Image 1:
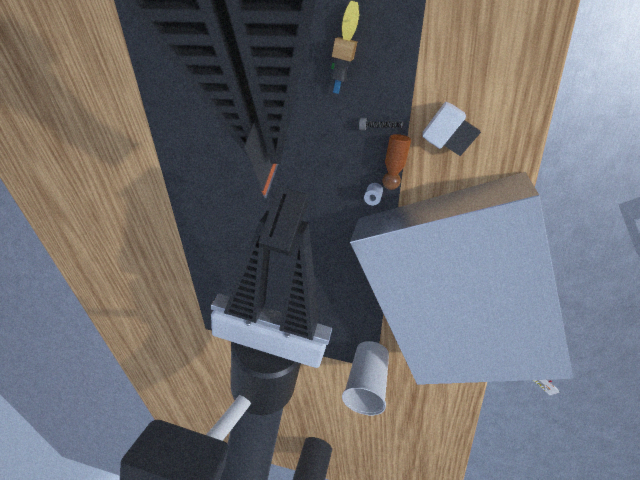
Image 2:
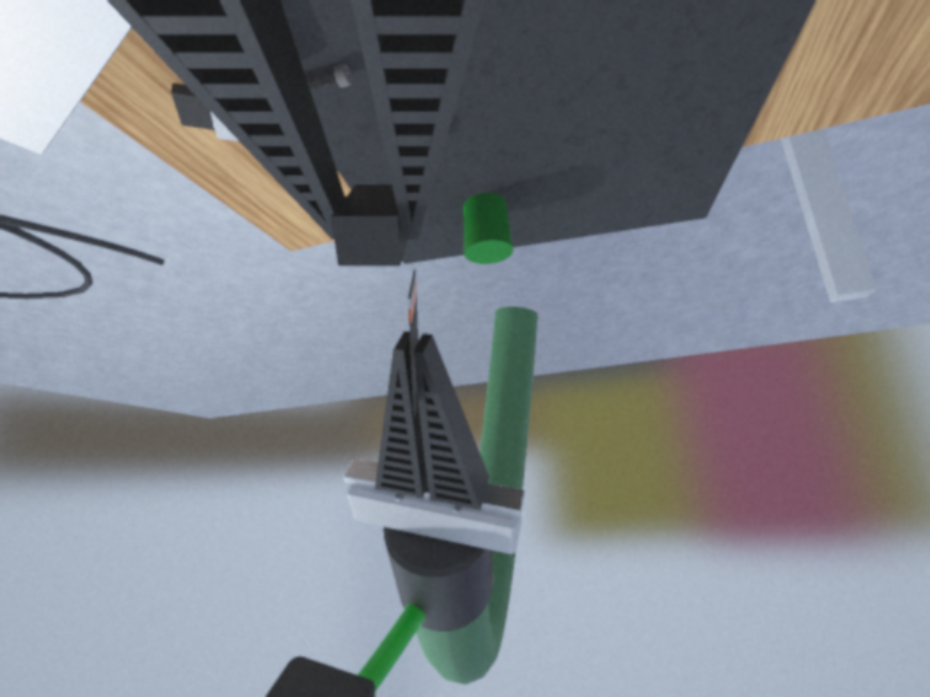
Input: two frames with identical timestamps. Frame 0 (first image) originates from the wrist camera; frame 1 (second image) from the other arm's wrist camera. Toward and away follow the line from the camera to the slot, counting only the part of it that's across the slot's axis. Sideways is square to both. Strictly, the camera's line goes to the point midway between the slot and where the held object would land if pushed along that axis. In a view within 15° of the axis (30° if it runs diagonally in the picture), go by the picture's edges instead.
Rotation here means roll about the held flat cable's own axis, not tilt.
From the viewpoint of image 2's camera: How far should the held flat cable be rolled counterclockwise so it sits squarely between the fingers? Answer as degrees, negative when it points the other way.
-14.9
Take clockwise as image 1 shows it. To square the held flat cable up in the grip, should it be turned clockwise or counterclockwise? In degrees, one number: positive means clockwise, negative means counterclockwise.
-14.9
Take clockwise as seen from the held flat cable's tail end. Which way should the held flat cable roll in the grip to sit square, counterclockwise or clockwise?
Counterclockwise
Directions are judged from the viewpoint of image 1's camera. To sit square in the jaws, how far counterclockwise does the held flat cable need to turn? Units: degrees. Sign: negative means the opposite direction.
14.9
